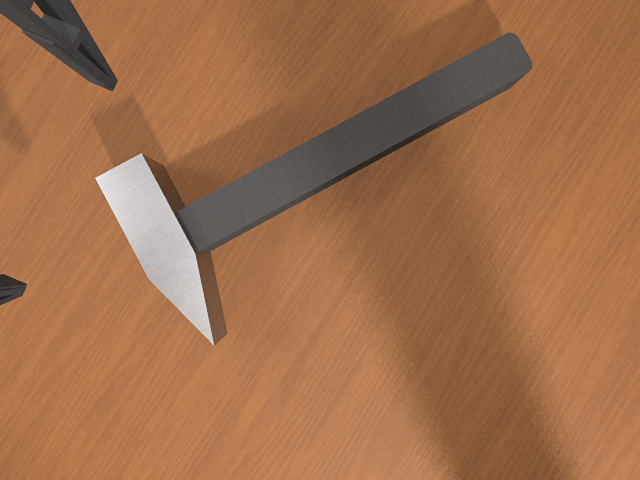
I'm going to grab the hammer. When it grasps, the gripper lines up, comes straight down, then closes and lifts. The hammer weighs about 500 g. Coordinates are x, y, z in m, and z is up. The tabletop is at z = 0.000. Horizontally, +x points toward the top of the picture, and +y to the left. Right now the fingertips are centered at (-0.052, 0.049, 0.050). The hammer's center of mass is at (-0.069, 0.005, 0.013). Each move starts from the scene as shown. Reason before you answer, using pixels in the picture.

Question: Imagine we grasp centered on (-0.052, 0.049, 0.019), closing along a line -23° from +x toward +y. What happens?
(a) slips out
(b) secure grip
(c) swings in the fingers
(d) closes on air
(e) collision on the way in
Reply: Open fingertips: (65, 274) and (136, 113)
Their height above the table: 0.019 m
Way in: clear.
The fingers overlap it by 0.007 m from their tips.
They meet a corner or a slope.
That's too steep for friction to hold.
Answer: a

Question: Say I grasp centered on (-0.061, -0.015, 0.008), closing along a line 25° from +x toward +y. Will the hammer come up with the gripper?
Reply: Open fingertips: (195, 139) and (263, 289)
Their height above the table: 0.008 m
Way in: clear.
The fingers overlap it by 0.012 m from their tips.
Width at the pads: 0.024 m
Once gripped, the pads press on it head-on.
Weight: about 500 g
Center of mass: (189, 227), 0.022 m horizontally from the middle of where it's gripped
The pads can hold that.
Answer: Yes.
